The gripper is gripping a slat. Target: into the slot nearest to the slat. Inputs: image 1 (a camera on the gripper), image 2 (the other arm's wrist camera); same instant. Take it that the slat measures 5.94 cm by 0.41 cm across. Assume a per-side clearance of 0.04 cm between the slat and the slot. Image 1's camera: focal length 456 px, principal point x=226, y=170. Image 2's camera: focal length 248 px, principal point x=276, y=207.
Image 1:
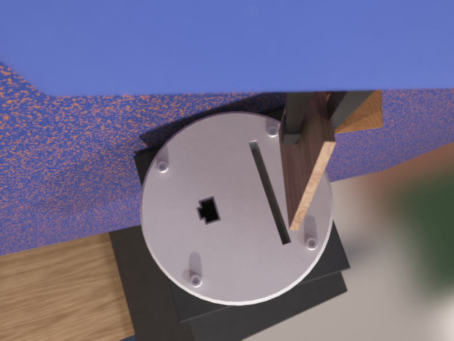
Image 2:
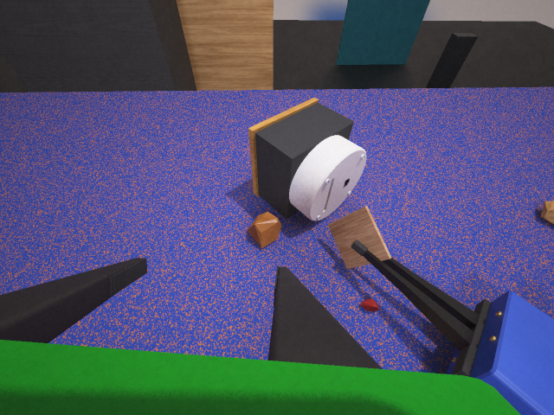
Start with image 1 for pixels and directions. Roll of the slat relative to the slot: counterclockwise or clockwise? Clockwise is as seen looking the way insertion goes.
Clockwise

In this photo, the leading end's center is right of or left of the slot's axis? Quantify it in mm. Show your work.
Leading end at x=287, y=177, slot at x=269, y=191
Gap along the axis ≈ 33.1 mm
Pushed straight in, it lands at x=283, y=187
Its miss has a component of 14.2 px right
Scale that way ≈ 1.81 px/mm
Offset = 14.2 / 1.81 = 7.8 mm
Answer: Right, 7.8 mm

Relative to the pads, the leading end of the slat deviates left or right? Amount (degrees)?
Left, 9°

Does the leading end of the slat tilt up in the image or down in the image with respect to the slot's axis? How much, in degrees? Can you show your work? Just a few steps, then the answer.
Leading end at x=287, y=177
50 mm back along its center line: x=313, y=100
If it were straight, that would be at x=295, y=155
The difference has a component of 59.2 px up in the image
At about 2.51 px/mm, that's 59.2 / 2.51 = 23.6 mm
Its rear end leans asin(23.6 / 50) = 28° that way, so its leading end points down in the image
Answer: Down, 28°

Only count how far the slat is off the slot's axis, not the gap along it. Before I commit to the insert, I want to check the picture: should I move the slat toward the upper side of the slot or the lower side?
Move it toward the lower side in the picture.
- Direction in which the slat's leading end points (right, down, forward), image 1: [-0.10, 0.62, 0.78]
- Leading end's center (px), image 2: x=345, y=215
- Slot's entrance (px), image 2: x=328, y=196
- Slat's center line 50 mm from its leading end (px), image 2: x=364, y=257
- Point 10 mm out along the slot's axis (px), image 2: x=334, y=200
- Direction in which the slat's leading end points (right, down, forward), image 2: [-0.35, -0.91, 0.21]
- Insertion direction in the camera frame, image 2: [-0.67, -0.58, 0.46]
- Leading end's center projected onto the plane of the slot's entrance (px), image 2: x=324, y=199

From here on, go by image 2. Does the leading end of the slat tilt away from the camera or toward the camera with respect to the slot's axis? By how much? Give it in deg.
Toward, 8°

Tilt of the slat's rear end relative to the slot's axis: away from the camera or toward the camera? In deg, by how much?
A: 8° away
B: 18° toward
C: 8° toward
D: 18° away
A
